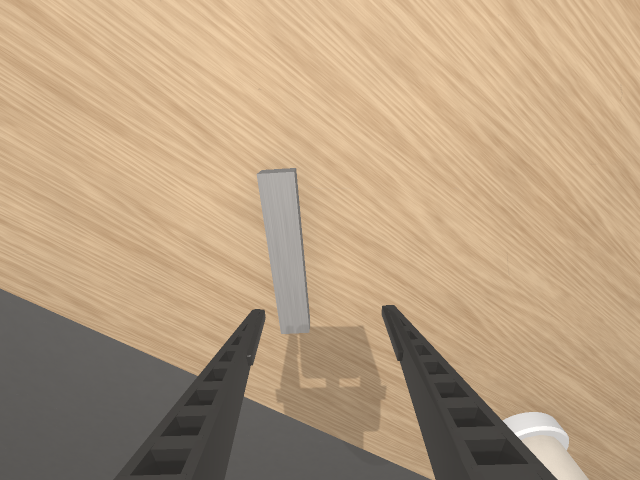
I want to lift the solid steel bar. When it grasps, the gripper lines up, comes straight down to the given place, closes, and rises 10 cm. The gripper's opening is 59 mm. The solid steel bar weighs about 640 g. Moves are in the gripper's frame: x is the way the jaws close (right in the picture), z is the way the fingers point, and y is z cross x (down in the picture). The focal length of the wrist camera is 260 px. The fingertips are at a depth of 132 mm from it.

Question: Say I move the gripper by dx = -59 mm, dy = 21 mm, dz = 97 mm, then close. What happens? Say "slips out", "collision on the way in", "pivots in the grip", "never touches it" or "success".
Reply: collision on the way in

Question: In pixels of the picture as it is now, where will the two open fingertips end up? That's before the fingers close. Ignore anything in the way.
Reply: (221, 262) and (288, 260)

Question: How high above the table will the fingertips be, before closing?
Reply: 9 mm

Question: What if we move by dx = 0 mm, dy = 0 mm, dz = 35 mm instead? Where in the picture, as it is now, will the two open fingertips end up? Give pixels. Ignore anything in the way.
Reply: (275, 277) and (369, 274)

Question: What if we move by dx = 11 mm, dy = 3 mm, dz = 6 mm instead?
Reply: (287, 310) and (398, 307)

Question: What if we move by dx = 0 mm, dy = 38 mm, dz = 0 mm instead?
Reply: (273, 367) and (377, 364)

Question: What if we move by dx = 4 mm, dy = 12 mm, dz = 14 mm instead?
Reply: (279, 314) and (382, 310)
